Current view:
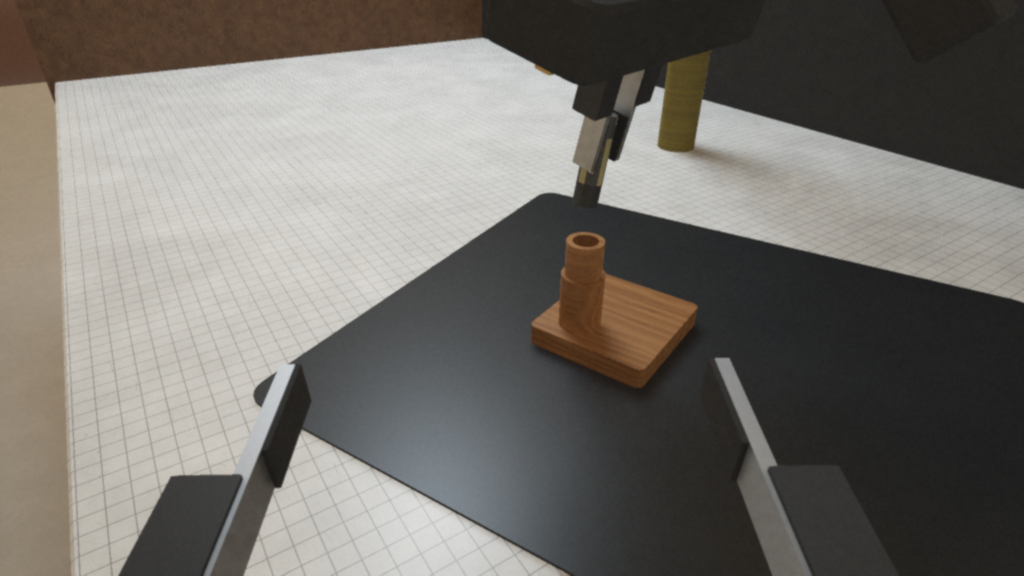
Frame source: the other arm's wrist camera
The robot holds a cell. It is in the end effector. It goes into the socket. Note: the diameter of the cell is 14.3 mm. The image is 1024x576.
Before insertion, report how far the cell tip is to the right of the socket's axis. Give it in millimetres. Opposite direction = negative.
-2.2

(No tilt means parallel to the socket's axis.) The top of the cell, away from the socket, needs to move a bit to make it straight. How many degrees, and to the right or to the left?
8° to the left
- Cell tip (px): [584, 204]
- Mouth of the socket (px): [585, 240]
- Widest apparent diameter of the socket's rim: 27 px
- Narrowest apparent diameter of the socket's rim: 12 px
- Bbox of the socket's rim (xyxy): [572, 234, 599, 246]
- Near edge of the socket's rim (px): [585, 246]
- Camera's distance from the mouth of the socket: 34.8 cm
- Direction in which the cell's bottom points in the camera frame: [-0.15, 0.88, 0.45]
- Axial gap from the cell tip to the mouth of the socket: 22.3 mm
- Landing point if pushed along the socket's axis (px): [581, 240]
